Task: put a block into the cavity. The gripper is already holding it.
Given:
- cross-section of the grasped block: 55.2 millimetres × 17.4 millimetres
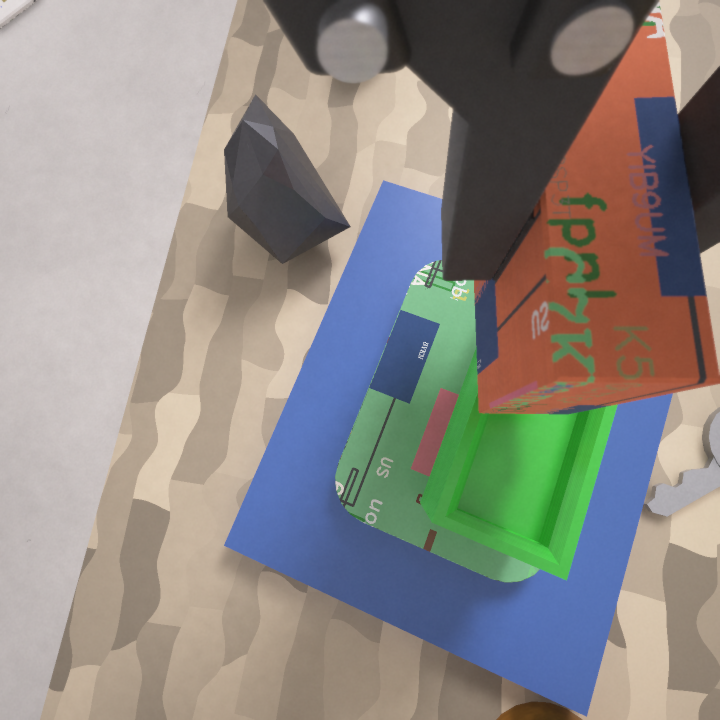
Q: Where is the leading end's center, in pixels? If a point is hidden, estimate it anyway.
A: (514, 285)
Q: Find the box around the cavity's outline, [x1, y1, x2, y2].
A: [458, 264, 629, 550]
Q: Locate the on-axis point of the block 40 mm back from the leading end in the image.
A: (608, 162)
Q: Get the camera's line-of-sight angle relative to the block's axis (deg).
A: 27°
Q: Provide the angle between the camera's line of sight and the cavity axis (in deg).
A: 21°
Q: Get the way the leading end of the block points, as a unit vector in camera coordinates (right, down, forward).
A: [0.06, 0.21, 0.98]
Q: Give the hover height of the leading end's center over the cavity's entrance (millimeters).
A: 2.7 mm
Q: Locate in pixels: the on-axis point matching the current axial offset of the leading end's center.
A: (552, 395)
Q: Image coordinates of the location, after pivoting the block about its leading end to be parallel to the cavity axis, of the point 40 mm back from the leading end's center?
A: (608, 162)
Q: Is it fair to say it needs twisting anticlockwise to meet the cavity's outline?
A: No
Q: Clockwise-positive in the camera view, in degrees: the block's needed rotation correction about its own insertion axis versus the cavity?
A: 21°
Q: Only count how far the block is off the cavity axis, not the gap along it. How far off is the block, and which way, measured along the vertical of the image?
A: 23.9 mm toward the top
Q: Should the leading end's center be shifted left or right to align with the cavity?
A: Right
